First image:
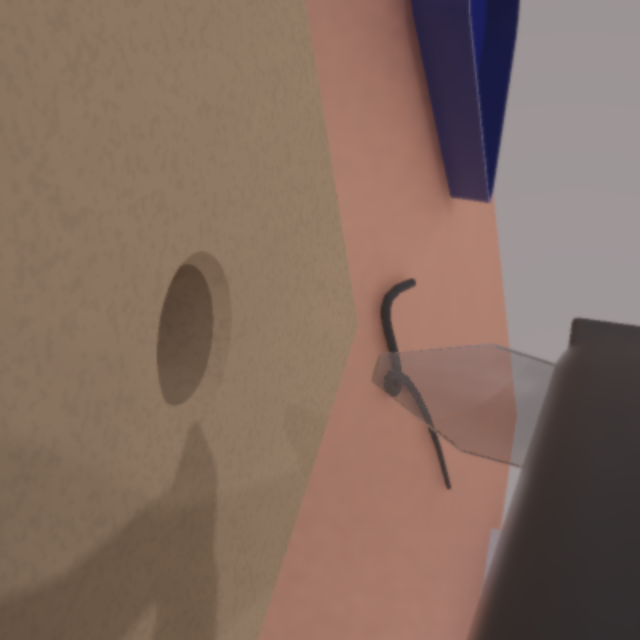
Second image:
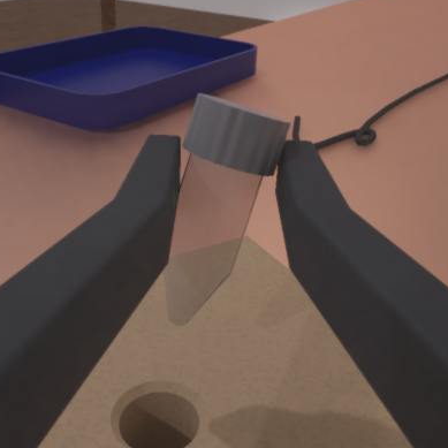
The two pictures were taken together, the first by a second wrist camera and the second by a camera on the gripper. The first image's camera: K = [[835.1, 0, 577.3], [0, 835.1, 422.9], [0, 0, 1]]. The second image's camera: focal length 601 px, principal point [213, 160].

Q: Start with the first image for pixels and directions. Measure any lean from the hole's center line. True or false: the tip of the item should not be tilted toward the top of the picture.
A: True
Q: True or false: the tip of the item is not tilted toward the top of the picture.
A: False
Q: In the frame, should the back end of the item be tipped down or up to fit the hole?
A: up
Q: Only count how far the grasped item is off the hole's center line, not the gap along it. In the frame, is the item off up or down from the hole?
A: down
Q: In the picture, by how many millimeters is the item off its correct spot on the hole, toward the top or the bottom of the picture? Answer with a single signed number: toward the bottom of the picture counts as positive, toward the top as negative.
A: +0.8 mm
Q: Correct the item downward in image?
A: No
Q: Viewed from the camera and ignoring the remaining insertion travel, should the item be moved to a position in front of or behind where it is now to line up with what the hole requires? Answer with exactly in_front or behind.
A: in_front
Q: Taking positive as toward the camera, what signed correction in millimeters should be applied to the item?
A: +5.5 mm
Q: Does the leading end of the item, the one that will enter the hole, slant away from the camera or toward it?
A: toward
